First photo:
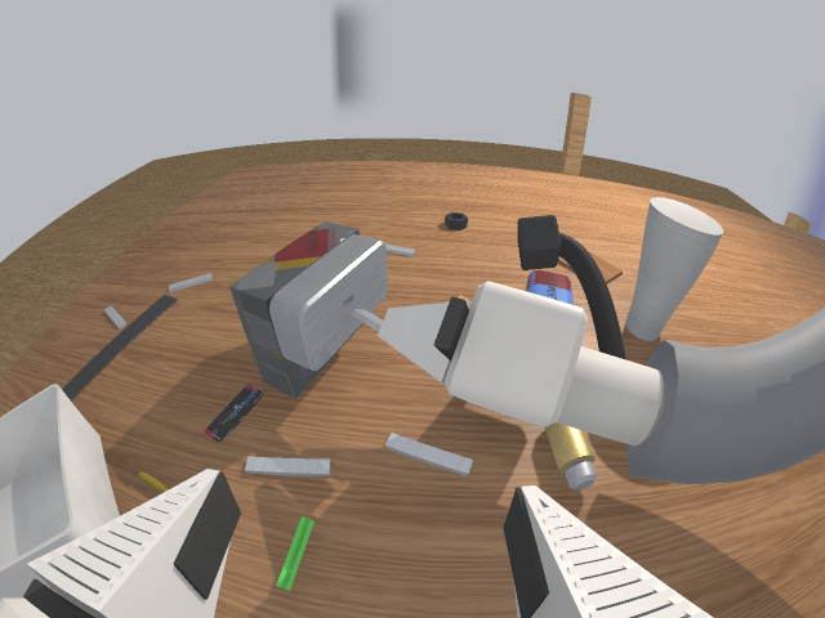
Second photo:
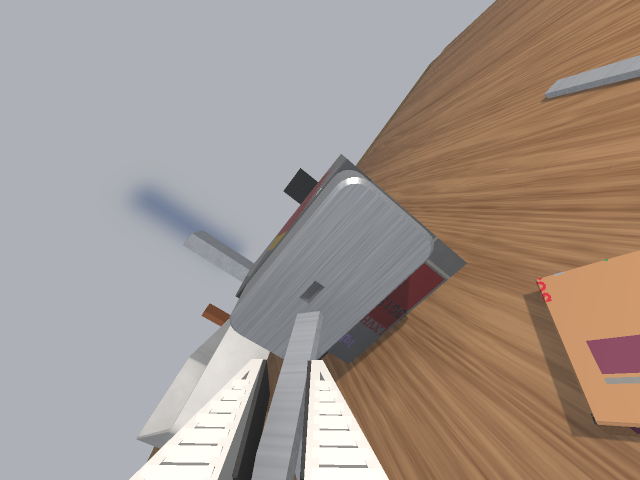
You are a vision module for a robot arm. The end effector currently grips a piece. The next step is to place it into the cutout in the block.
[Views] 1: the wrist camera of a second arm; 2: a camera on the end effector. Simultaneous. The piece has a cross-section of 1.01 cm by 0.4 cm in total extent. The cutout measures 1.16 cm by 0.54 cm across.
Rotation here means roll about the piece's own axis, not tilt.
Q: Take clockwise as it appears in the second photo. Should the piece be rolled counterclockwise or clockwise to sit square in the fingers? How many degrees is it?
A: Clockwise, 22°
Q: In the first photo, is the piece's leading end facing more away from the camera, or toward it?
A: Away
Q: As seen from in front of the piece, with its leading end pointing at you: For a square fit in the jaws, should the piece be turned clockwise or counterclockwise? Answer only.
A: Counterclockwise
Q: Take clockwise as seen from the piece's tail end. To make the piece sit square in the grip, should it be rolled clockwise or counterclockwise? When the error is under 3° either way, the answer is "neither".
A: Clockwise
